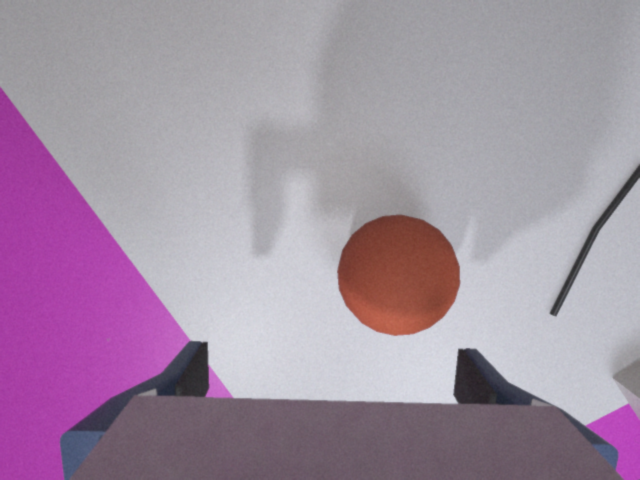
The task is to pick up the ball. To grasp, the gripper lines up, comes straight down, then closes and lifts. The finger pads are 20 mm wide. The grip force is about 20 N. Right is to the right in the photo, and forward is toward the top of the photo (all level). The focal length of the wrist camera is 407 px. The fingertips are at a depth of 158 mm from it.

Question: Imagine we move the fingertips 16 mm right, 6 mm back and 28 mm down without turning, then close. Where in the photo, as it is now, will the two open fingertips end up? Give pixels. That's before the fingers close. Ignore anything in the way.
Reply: [260, 345] and [468, 351]

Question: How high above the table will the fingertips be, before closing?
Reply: 37 mm

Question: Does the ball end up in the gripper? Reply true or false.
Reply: false
